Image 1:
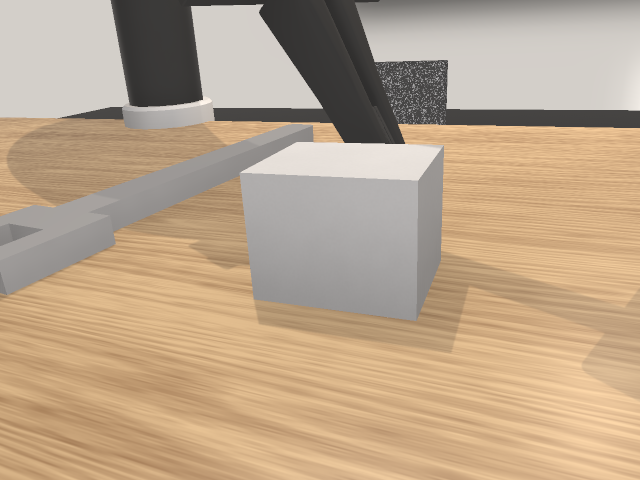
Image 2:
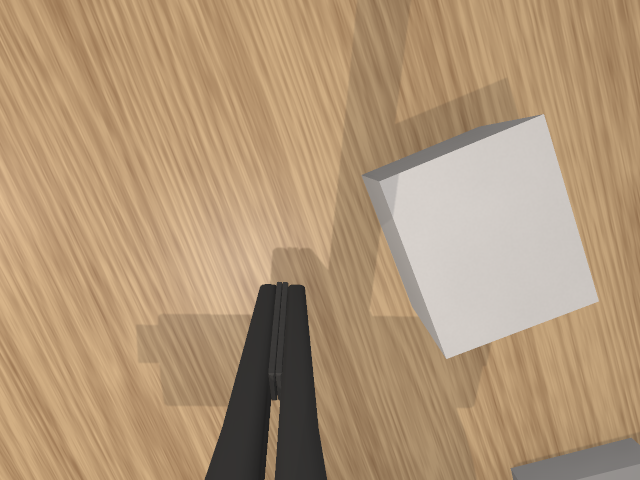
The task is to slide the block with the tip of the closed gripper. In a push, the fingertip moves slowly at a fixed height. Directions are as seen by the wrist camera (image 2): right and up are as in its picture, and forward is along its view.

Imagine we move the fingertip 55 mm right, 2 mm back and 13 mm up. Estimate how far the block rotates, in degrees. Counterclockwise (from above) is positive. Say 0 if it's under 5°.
16

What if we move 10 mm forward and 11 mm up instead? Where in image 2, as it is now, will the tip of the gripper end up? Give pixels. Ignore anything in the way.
(285, 261)

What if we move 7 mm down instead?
(283, 316)
